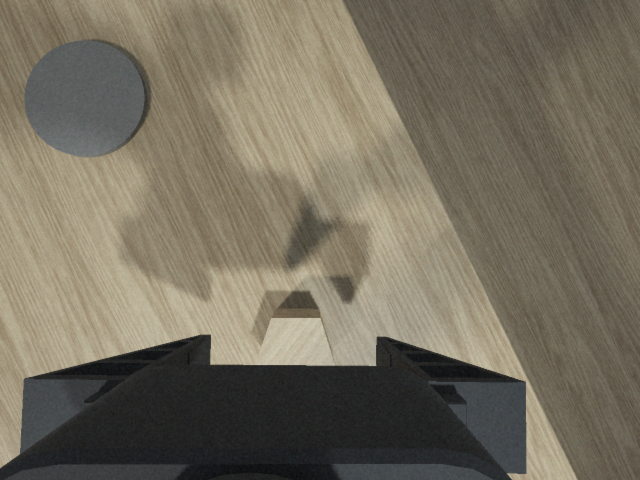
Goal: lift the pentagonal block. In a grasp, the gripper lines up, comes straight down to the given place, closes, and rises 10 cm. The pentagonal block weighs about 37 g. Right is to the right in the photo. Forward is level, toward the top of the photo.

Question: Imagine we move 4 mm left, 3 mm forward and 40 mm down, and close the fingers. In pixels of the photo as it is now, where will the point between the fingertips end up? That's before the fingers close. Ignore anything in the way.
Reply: [292, 326]

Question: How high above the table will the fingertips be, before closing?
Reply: 15 mm

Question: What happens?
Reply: It's held firmly, and lifts cleanly.

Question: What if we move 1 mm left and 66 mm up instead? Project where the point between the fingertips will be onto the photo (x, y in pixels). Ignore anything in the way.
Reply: [278, 419]

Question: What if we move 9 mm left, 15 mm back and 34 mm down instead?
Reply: [285, 352]

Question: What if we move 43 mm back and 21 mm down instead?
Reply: [296, 402]

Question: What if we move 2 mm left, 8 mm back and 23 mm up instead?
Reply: [286, 382]

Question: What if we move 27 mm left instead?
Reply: [250, 350]

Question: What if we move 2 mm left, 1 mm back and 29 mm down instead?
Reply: [293, 335]

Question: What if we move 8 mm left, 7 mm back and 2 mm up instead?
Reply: [279, 362]

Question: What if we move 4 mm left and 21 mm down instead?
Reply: [290, 338]
